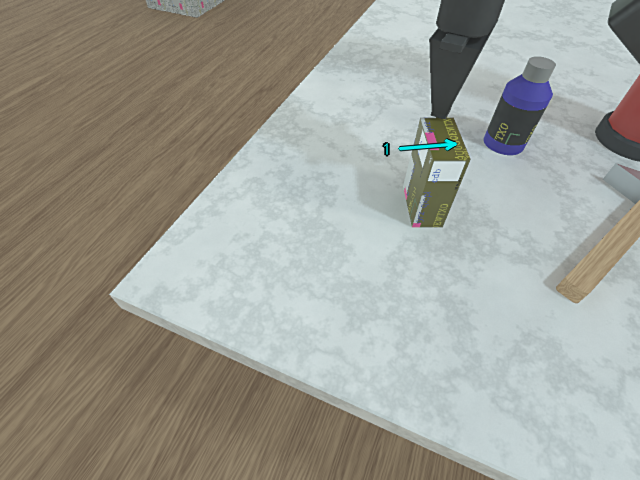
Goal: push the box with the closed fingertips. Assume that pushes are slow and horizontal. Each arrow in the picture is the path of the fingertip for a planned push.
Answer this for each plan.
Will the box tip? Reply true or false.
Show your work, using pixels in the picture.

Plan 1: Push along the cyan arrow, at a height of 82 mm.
Center of mass: [431, 174]
Path: [400, 148] to [454, 144]
The push is 82 mm up, and the edge of the base is 17 mm past the center of mass.
Tipping takes table friction over about 0.2, and most tables have more.
Answer: true
